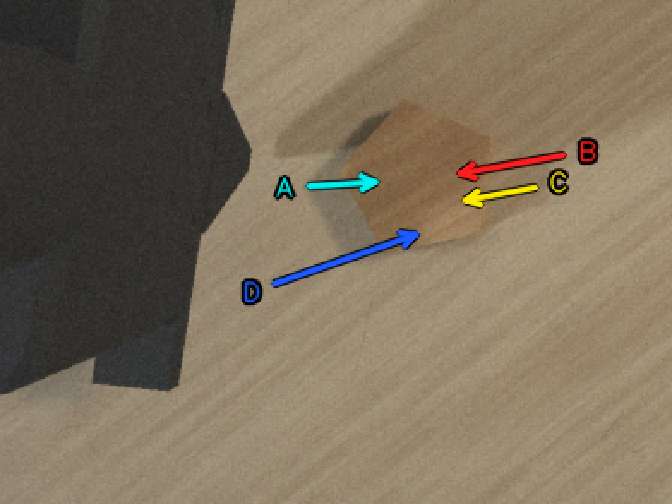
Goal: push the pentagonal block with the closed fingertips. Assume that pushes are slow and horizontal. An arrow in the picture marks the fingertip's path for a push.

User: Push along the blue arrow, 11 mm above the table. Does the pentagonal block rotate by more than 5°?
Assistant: Yes.
